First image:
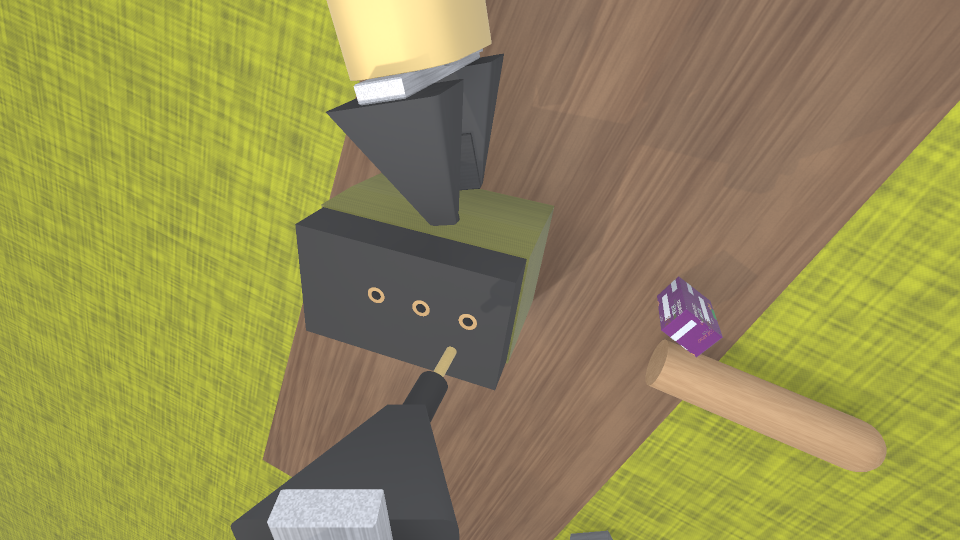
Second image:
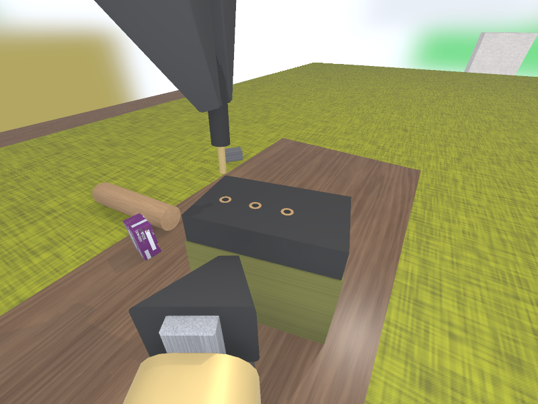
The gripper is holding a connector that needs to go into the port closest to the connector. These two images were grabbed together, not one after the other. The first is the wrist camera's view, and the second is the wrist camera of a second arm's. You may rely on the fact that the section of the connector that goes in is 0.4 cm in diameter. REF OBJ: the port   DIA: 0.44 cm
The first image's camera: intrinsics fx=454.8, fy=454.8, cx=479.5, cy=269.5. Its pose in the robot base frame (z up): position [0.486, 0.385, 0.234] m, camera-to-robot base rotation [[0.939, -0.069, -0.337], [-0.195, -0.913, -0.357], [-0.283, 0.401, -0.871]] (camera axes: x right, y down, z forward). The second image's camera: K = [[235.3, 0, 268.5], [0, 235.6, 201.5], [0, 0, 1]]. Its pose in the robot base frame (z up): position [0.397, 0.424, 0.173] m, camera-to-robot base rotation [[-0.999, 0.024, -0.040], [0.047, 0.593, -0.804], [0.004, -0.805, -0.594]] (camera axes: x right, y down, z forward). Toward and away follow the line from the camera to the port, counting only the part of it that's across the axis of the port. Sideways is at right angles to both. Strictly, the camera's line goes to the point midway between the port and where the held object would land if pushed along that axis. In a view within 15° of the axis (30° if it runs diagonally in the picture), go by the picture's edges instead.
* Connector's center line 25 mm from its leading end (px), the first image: (425, 397)
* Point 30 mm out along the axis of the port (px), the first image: (440, 370)
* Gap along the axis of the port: 18 mm
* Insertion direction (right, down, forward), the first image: [0.29, -0.47, 0.83]
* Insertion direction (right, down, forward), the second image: [-0.03, 0.85, 0.53]
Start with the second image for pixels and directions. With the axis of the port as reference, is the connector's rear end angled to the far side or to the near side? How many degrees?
0 degrees
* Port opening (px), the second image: (225, 199)
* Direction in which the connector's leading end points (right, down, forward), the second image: [-0.03, 0.85, 0.53]
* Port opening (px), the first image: (467, 321)
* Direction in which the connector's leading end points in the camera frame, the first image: [0.29, -0.47, 0.83]
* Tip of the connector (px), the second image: (223, 173)
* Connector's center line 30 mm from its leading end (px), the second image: (218, 121)
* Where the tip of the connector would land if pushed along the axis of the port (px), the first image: (467, 321)
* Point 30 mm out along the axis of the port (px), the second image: (221, 154)
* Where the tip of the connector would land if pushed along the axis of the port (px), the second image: (225, 199)
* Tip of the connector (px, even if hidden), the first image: (451, 350)
